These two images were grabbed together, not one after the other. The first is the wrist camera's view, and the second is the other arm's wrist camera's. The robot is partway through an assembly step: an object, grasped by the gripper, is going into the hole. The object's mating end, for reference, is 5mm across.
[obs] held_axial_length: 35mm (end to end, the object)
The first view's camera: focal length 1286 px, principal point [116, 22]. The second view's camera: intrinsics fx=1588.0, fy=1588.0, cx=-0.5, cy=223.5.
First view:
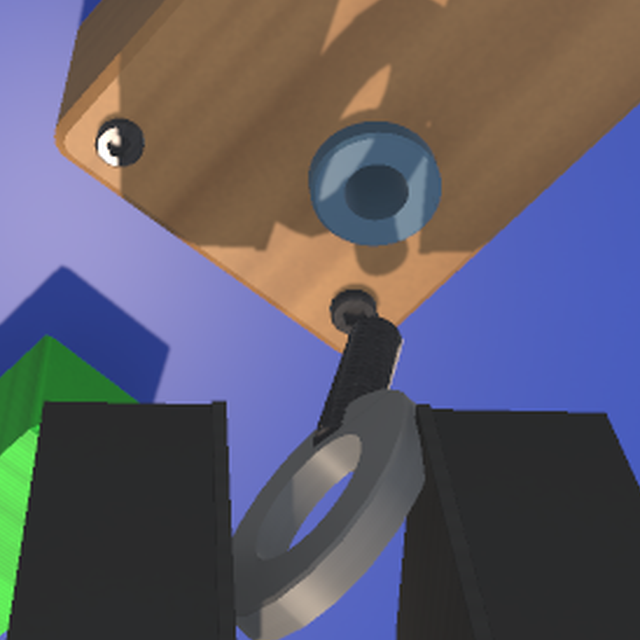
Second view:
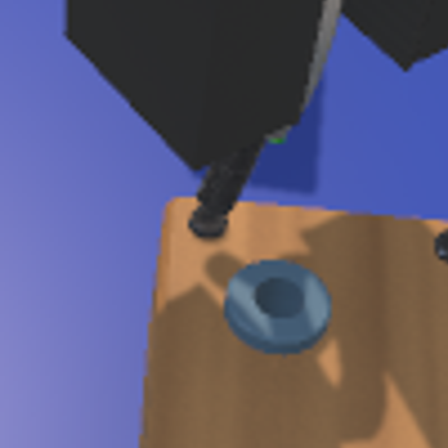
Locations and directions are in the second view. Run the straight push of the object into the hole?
Not yet. Swing the object's tail end 13° left and 12° towards the camera, pivoting on its tip. Move the object 10 mm right and 9 mm towards the camera. Then push it straight in.
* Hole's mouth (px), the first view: [376, 192]
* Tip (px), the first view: [376, 336]
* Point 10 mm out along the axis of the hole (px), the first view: [390, 250]
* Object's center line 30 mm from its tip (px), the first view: [304, 561]
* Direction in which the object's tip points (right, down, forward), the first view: [0.36, -0.35, 0.87]
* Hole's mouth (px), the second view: [279, 298]
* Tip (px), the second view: [214, 201]
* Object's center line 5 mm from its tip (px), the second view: [229, 170]
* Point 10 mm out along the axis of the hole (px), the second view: [292, 244]
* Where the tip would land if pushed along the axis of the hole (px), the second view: [210, 225]
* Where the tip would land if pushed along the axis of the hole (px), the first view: [371, 309]
